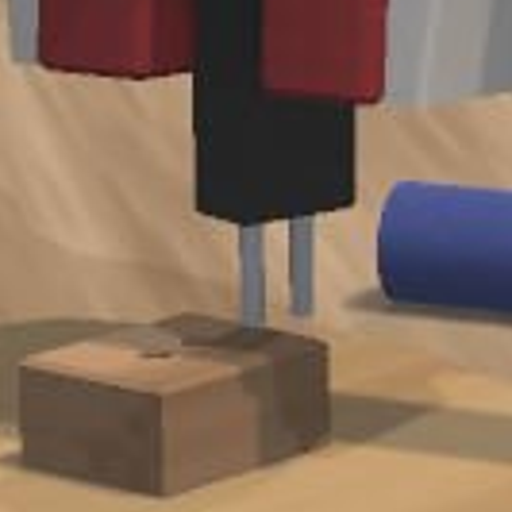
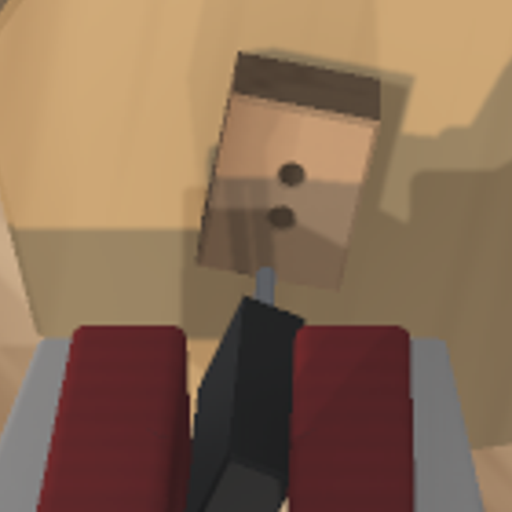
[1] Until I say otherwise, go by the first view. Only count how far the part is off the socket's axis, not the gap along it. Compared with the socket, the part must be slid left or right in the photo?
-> Left
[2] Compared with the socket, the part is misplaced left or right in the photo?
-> Right
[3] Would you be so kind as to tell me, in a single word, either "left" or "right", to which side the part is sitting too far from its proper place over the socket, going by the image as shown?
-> right
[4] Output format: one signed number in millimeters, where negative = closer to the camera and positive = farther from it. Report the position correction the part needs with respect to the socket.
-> -5.7
